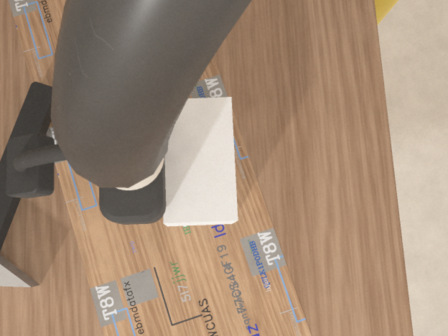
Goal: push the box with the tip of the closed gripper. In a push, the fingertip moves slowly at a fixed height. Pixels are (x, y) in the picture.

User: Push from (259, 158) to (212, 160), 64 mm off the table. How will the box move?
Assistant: It slides along with almost no turn.
